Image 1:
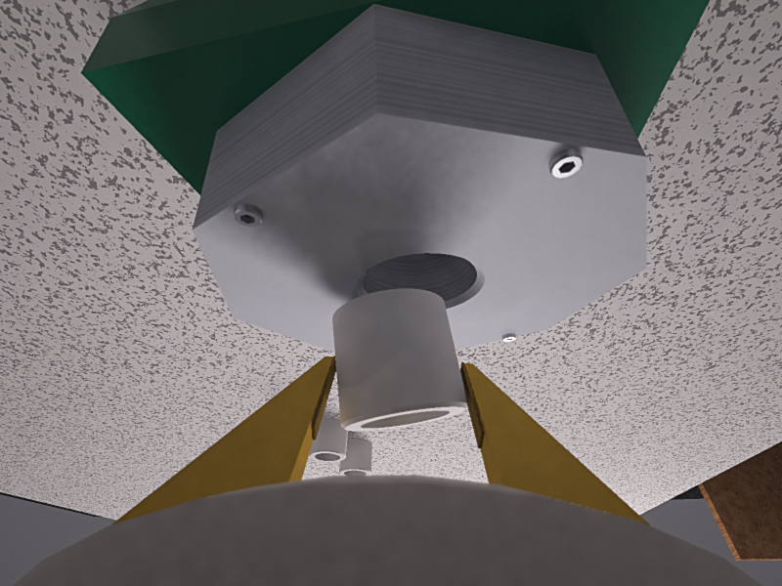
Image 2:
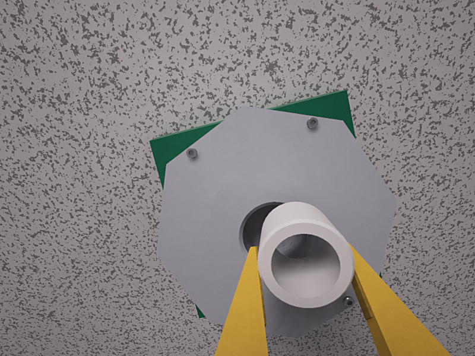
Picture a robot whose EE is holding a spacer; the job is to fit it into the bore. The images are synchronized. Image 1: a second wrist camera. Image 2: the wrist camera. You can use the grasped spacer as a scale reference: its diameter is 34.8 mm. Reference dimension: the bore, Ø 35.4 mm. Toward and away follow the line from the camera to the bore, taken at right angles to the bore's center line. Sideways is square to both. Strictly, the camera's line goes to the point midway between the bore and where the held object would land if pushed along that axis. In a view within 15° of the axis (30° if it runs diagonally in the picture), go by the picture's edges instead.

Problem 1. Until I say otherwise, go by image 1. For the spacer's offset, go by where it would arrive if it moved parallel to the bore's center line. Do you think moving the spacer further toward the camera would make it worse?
No
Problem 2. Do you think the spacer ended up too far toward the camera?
No
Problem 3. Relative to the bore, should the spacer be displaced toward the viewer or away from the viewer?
Toward the viewer
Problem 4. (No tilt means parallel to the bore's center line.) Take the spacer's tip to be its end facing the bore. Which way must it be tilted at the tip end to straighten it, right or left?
right
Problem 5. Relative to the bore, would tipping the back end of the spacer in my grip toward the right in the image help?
No
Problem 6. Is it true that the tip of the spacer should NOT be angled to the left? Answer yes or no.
yes
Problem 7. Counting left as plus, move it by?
-10 mm
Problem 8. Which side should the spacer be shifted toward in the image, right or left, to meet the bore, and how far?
Right, 10 mm
